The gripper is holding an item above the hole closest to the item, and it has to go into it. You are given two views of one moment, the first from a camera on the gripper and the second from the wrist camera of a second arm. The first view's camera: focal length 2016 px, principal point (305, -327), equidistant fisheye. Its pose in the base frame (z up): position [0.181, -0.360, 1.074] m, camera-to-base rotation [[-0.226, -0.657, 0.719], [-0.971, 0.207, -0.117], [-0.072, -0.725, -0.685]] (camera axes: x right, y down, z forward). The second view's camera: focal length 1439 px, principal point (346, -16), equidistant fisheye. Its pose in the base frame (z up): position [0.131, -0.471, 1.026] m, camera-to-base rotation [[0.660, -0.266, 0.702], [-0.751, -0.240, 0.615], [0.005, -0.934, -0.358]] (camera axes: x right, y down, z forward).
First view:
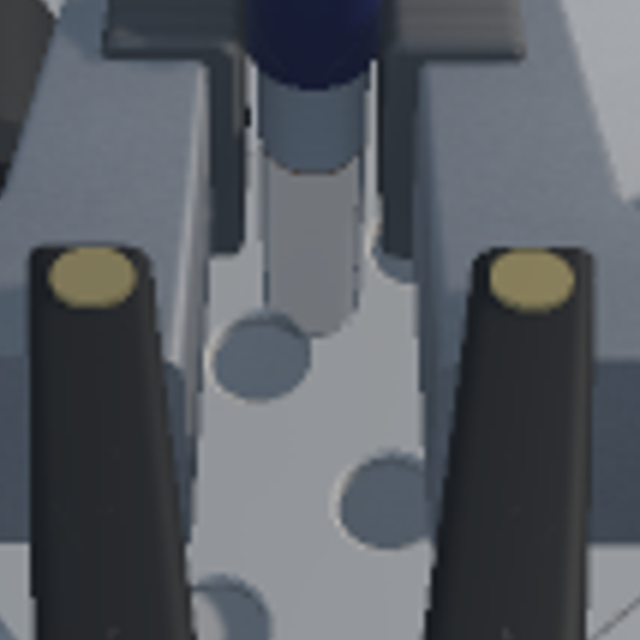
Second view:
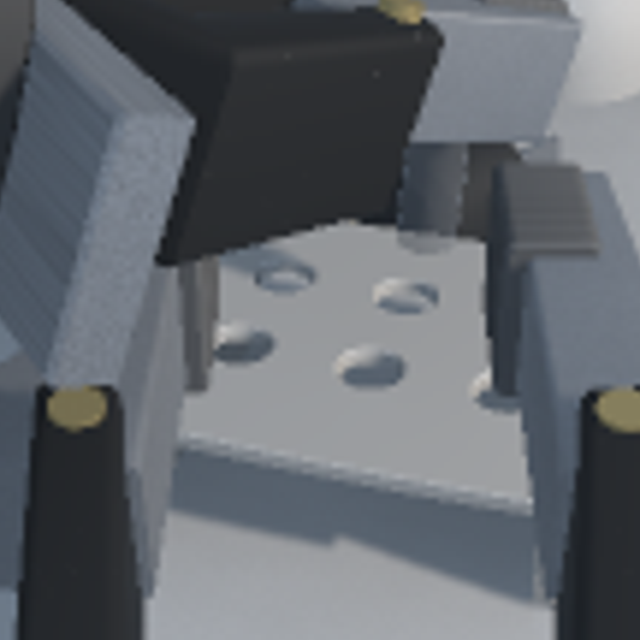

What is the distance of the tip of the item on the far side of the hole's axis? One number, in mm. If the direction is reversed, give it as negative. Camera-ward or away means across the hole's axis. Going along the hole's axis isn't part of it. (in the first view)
-2.4
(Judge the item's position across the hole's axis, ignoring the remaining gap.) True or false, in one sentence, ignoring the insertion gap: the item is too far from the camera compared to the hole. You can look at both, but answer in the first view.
False, it is not too far from the camera.
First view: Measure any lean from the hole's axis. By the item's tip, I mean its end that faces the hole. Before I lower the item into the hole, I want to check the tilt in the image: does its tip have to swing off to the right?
Yes
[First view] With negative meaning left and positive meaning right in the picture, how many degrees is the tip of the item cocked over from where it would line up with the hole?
-5°
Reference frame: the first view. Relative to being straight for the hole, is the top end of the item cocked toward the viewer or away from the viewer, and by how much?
Away from the viewer, 2°
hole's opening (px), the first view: (257, 355)
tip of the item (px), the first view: (311, 300)
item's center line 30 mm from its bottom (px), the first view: (313, 79)
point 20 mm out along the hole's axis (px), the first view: (235, 242)
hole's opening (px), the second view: (406, 295)
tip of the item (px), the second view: (425, 240)
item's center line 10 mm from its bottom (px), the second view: (433, 177)
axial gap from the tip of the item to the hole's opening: 12.5 mm
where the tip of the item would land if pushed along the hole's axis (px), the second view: (422, 316)
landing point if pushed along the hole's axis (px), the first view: (321, 368)
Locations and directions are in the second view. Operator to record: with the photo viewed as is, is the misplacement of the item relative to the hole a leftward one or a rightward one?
Rightward
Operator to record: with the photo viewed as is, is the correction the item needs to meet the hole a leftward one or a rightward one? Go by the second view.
Leftward
